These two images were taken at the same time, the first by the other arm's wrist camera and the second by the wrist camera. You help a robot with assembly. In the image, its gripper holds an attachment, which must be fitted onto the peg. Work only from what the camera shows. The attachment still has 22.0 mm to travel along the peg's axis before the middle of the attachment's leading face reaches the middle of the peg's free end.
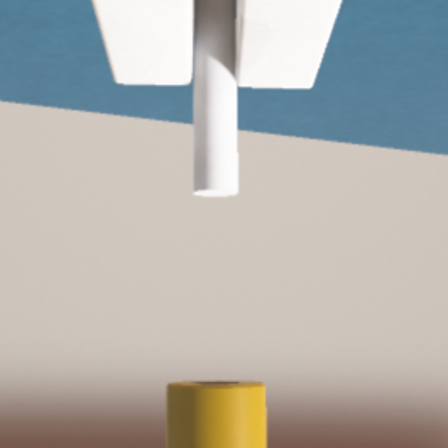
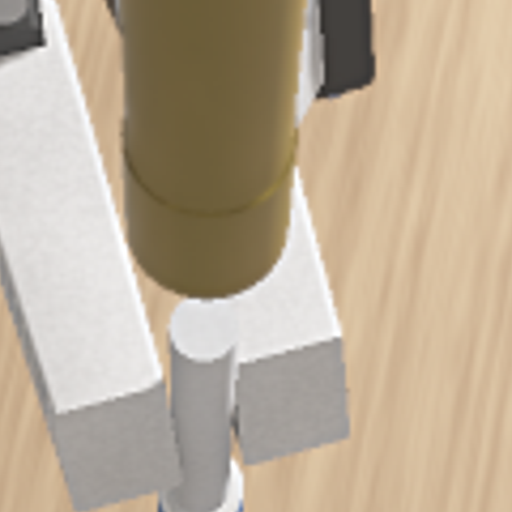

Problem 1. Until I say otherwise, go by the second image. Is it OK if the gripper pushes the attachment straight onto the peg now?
Yes. It's lined up and straight, so slide it straight on.

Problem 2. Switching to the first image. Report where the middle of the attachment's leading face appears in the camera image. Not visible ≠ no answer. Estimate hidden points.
x=215, y=382

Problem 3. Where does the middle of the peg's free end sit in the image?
x=215, y=193

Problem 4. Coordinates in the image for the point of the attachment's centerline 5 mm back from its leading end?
x=215, y=428

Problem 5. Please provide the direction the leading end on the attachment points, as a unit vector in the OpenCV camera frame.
[0.00, -0.96, 0.28]

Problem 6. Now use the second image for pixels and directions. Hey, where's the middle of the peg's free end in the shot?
x=204, y=327

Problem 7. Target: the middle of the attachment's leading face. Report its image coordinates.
x=207, y=223

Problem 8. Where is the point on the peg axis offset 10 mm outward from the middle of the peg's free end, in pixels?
x=205, y=282

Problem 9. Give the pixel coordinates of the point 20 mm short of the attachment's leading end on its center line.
x=210, y=105

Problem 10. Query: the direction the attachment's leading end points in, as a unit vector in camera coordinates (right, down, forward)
[-0.03, 0.50, 0.86]

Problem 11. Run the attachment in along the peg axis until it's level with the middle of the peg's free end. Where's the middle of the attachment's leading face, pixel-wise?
x=204, y=328

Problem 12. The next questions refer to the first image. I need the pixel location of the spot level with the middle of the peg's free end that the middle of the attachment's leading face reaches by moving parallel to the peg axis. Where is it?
x=215, y=193

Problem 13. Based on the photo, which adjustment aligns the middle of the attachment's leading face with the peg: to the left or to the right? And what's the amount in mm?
0.0 mm
